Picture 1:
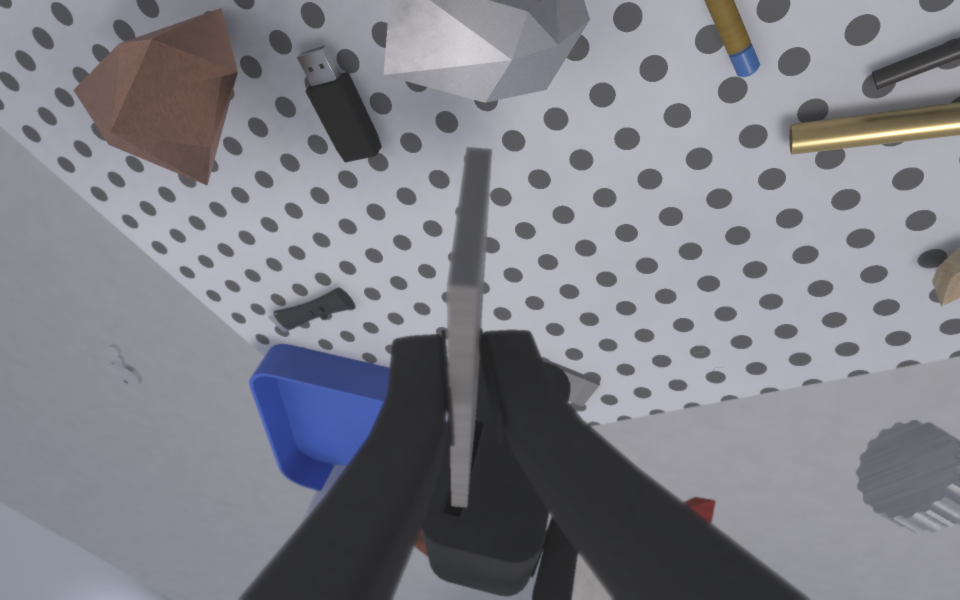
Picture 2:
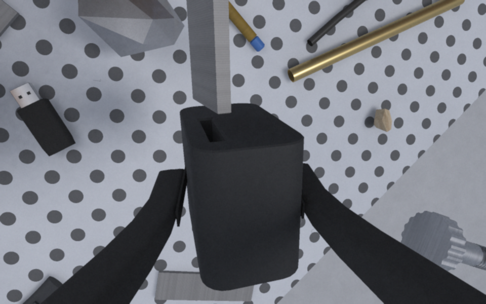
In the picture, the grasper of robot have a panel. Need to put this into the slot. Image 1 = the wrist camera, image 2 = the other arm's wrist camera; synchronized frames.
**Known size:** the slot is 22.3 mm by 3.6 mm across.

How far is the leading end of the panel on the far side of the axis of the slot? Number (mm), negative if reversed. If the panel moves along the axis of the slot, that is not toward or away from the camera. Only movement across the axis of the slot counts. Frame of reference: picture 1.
-0.2
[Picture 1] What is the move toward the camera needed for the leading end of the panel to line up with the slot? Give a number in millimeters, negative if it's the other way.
-0.2
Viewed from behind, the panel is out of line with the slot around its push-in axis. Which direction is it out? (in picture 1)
Counterclockwise
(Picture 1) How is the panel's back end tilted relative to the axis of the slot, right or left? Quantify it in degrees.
1° right
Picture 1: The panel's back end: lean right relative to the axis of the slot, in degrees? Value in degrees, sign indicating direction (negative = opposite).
+1
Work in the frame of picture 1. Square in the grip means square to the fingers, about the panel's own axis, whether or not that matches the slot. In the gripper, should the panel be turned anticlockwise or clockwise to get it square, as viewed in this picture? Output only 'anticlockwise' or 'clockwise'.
anticlockwise
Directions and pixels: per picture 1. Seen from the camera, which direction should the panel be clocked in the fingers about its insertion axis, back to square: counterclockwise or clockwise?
counterclockwise
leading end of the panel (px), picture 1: (464, 455)
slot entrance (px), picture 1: (464, 464)
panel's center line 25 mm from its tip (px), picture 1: (465, 405)
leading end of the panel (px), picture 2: (209, 105)
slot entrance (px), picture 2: (211, 128)
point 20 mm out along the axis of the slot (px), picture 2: (206, 46)
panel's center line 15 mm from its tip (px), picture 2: (206, 42)
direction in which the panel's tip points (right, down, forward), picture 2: [0.01, 0.94, 0.33]
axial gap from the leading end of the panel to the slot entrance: 6.0 mm
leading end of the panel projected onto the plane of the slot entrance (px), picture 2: (211, 128)
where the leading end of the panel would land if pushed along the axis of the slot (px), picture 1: (464, 465)
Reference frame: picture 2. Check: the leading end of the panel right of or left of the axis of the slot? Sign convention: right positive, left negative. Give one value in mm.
0.0
